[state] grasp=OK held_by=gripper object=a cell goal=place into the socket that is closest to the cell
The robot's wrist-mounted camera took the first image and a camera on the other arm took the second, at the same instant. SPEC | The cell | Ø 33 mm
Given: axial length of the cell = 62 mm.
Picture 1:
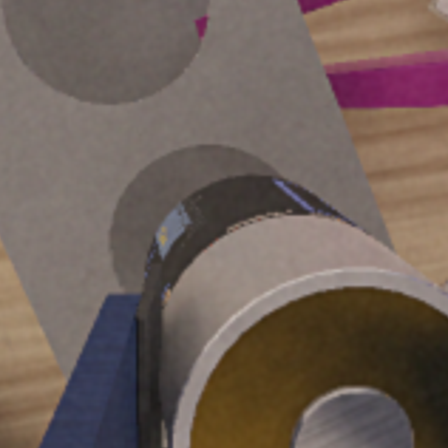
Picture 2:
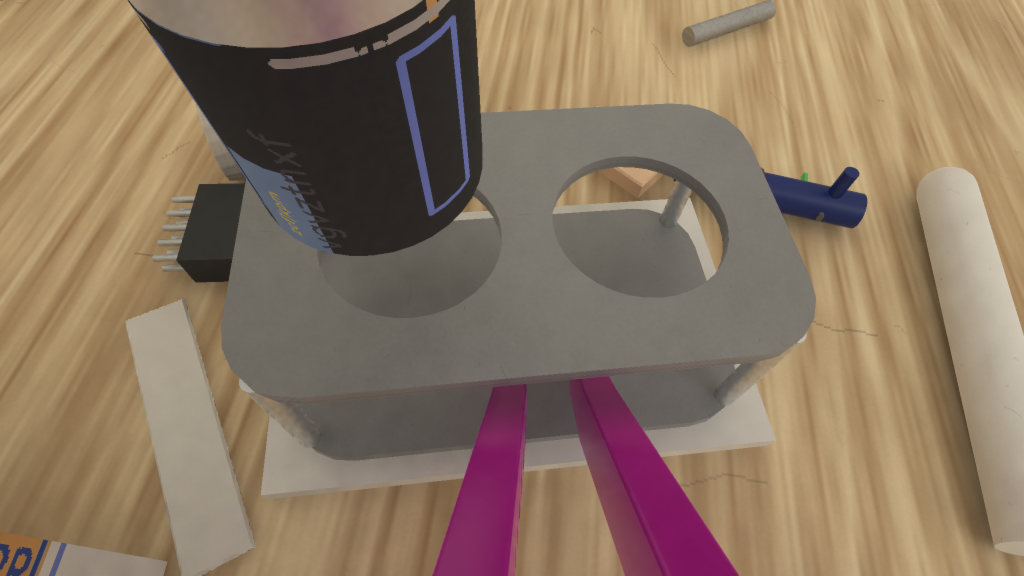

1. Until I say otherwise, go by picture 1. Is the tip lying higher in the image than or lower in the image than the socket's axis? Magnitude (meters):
0.000 m
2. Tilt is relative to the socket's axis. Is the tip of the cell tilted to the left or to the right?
The tip is tilted to the left.
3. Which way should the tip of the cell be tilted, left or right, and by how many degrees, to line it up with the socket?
Right, 4 degrees
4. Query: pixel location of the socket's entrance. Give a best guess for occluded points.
(208, 242)
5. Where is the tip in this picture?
(251, 280)
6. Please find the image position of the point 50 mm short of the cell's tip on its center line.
(323, 399)
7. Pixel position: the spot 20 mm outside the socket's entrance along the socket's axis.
(212, 268)
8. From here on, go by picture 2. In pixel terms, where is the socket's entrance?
(410, 237)
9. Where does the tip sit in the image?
(372, 161)
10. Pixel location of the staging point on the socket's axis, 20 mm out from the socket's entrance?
(396, 165)
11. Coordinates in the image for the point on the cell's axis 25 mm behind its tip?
(324, 12)
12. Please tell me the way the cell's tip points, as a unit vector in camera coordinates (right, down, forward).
[-0.01, 0.45, 0.89]
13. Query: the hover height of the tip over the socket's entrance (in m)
0.026 m
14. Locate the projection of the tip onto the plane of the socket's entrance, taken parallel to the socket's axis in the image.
(397, 259)
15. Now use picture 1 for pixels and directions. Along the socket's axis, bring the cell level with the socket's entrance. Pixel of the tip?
(240, 244)
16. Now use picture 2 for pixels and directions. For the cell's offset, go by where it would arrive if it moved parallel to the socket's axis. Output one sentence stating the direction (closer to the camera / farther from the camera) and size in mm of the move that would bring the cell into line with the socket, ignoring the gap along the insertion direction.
Move it 5 mm farther from the camera.
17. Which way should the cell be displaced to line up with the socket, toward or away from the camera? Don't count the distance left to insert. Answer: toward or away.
away
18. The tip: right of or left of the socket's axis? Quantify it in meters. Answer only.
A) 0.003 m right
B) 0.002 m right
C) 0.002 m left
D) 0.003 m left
D
